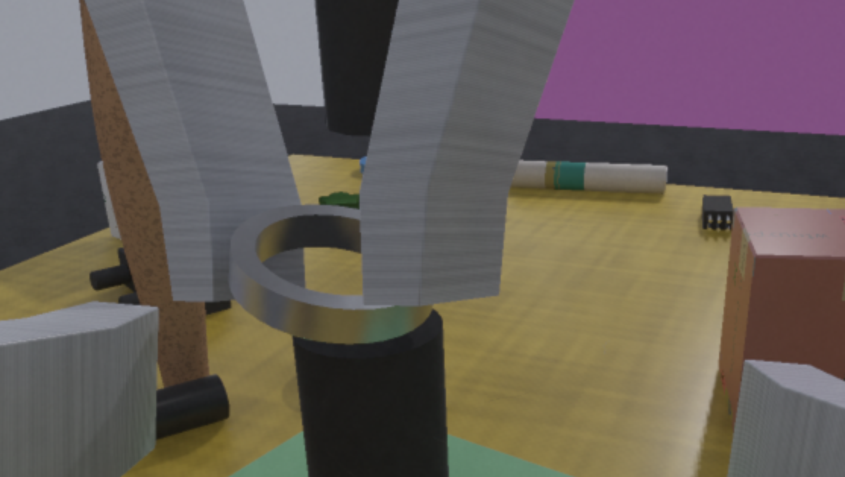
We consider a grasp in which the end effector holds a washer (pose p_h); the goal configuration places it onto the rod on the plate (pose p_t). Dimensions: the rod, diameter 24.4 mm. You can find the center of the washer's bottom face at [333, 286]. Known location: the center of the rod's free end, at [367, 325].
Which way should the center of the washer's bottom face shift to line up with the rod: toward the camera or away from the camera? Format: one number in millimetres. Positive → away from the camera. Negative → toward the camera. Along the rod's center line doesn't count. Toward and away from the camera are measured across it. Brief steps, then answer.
Leading end at [333, 286], rod at [367, 325]
Gap along the axis ≈ 6.8 mm
Pushed straight on, it lands at [336, 325]
Its miss has a component of 2.3 px away from the camera
Scale that way ≈ 2.46 px/mm
Offset = 2.3 / 2.46 = 0.9 mm
Answer: -0.9

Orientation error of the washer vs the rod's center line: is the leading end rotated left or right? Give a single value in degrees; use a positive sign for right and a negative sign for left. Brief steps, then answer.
Leading end at [333, 286]
10 mm back along its center line: [340, 230]
If it were straight, that would be at [327, 226]
The difference has a component of 12.5 px right
At about 6.57 px/mm, that's 12.5 / 6.57 = 1.9 mm
Its top leans asin(1.9 / 10) = 11° that way, so its leading end points left
Answer: -11

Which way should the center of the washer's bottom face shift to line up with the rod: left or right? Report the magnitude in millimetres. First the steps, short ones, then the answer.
Leading end at [333, 286], rod at [367, 325]
Gap along the axis ≈ 6.8 mm
Pushed straight on, it lands at [336, 325]
Its miss has a component of 30.9 px left
Scale that way ≈ 6.23 px/mm
Offset = 30.9 / 6.23 = 5.0 mm
Answer: Right, 5.0 mm

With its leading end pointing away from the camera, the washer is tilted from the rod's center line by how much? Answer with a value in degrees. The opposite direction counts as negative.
+11

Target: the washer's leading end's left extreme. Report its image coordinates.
[228, 277]

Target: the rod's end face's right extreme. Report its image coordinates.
[442, 319]

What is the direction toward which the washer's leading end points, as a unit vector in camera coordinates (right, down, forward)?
[-0.19, 0.83, 0.53]

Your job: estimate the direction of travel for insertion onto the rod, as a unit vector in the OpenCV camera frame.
[0.02, 0.91, 0.41]
